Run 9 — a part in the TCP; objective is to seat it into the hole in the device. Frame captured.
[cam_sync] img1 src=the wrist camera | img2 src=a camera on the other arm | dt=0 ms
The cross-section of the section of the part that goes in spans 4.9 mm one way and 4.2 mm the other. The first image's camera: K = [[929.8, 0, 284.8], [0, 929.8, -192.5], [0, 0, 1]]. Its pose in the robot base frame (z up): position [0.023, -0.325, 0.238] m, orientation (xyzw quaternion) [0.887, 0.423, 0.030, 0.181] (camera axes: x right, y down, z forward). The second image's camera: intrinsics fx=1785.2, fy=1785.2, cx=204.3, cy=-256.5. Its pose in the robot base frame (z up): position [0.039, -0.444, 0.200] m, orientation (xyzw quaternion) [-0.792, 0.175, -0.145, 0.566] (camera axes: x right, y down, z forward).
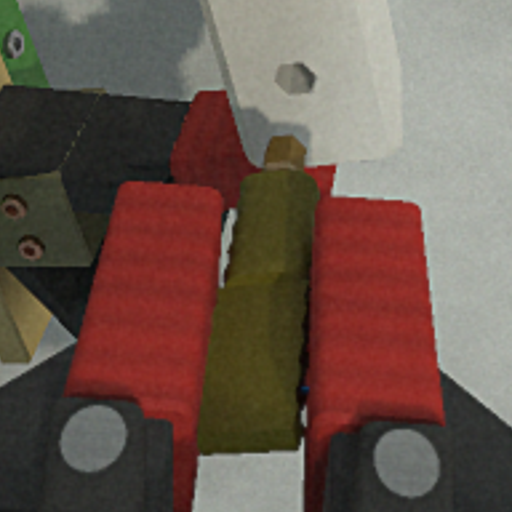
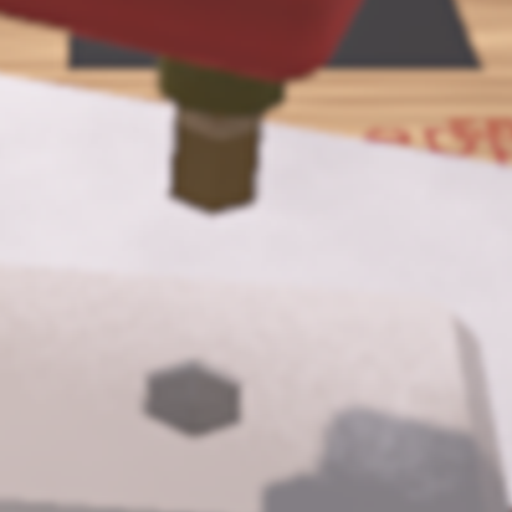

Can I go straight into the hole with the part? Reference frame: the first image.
Yes. It's lined up and straight, so guide it straight in.
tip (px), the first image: (285, 149)
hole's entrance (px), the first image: (295, 80)
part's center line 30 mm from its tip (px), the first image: (250, 408)
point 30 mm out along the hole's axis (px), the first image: (267, 285)
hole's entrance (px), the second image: (194, 396)
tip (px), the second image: (212, 189)
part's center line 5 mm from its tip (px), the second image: (219, 96)
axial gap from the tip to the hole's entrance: 11.9 mm
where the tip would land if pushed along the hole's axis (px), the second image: (195, 396)
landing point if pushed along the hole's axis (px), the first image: (295, 80)
